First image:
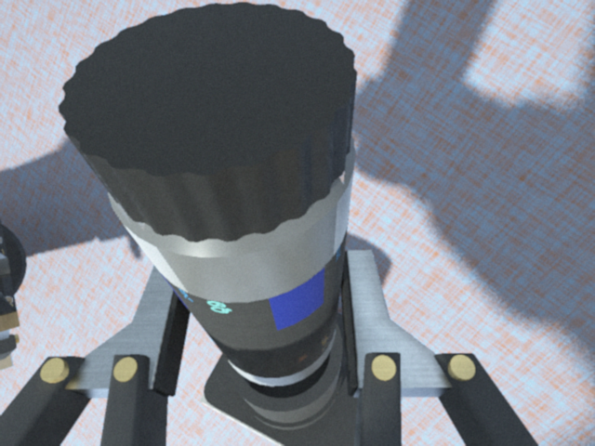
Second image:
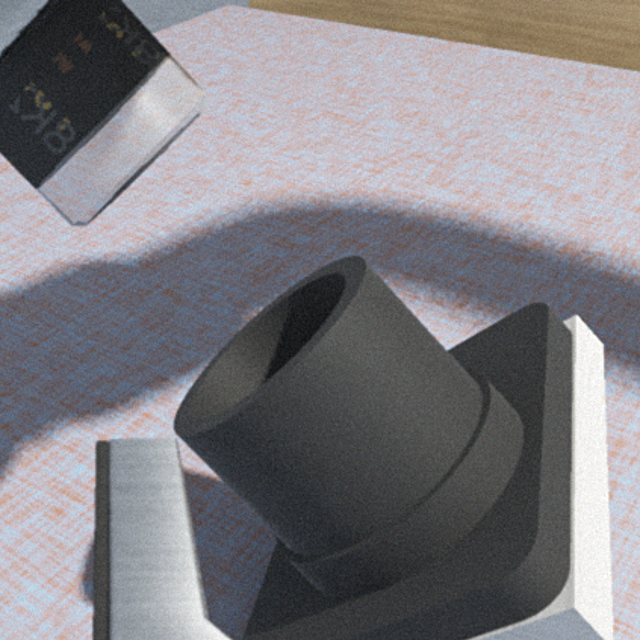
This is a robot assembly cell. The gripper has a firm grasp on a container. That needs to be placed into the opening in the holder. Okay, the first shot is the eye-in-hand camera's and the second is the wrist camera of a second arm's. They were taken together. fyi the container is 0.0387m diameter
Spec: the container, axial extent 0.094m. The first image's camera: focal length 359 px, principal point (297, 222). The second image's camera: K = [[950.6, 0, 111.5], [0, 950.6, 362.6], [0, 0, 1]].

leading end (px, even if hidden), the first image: (278, 326)
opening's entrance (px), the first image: (282, 345)
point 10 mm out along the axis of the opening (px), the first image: (280, 338)
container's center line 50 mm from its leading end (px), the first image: (258, 250)
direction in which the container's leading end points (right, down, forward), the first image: [0.05, 0.58, 0.81]
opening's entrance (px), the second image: (265, 344)
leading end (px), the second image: (144, 167)
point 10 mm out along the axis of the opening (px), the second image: (233, 311)
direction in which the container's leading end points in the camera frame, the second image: [0.70, 0.70, 0.15]
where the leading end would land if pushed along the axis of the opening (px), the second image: (288, 320)
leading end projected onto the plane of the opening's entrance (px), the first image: (287, 360)
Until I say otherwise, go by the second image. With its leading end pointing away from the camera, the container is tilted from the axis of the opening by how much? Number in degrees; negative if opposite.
0
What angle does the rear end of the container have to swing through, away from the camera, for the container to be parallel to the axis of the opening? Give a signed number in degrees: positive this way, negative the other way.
0
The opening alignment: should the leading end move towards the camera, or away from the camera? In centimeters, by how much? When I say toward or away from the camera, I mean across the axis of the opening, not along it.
towards, 0.15 cm
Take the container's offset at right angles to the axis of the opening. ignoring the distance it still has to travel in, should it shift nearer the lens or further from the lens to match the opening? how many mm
nearer the lens, 1.5 mm
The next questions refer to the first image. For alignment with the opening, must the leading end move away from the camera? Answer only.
yes
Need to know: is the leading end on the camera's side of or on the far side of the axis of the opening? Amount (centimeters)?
camera's side, 0.73 cm
